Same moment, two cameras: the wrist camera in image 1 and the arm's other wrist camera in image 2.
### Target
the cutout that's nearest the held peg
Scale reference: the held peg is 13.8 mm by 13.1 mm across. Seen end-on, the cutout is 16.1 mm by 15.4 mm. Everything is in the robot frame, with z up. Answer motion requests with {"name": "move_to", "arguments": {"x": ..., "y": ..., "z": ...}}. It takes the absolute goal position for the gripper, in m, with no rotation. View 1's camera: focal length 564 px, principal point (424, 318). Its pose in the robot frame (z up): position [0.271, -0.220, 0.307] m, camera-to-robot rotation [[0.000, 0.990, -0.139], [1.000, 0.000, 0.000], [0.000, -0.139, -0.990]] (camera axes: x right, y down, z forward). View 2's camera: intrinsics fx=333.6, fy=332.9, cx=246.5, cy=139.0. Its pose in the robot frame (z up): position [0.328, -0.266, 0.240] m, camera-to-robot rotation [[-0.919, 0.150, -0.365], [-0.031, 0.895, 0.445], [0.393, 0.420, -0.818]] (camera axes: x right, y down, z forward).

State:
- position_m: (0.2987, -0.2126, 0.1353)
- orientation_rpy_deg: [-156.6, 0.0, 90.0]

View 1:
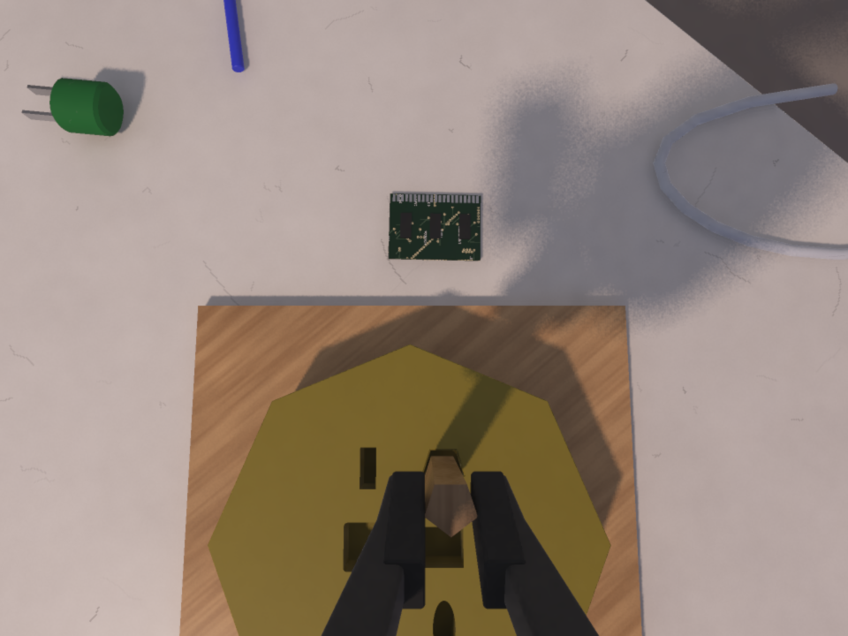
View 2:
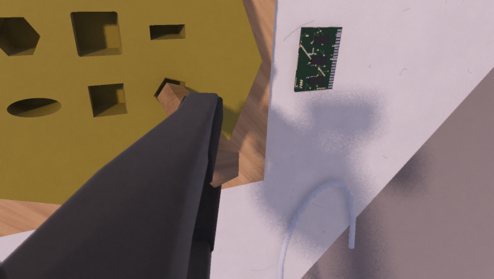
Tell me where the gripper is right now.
(0.2987, -0.2126, 0.1353)
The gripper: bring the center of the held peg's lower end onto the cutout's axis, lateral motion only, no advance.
{"name": "move_to", "arguments": {"x": 0.2978, "y": -0.2120, "z": 0.1353}}
